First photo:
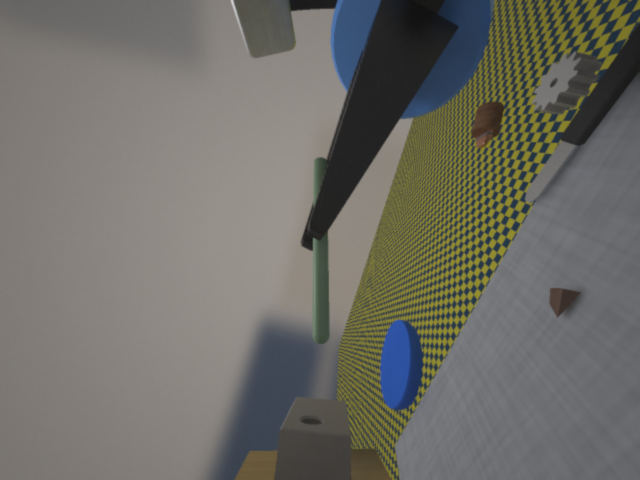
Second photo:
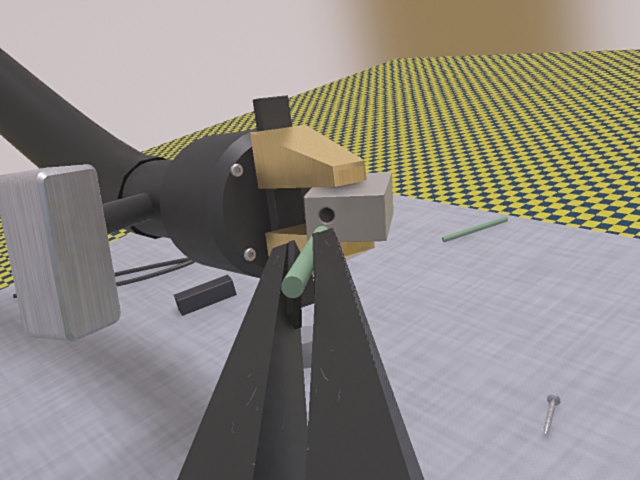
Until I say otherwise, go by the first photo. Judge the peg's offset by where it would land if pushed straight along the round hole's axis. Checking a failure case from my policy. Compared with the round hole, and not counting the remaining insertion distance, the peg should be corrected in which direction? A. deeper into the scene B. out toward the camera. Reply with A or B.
B
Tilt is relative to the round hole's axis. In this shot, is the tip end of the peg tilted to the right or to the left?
It's tilted to the right.
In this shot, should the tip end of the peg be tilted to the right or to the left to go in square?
It should be tilted to the left.
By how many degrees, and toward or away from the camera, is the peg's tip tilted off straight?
4 degrees, toward the camera.
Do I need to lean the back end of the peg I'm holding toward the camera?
Yes.
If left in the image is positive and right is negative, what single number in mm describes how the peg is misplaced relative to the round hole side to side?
-1.2 mm
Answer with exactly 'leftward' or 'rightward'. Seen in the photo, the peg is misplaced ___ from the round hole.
rightward
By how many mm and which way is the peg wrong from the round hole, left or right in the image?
1.2 mm right
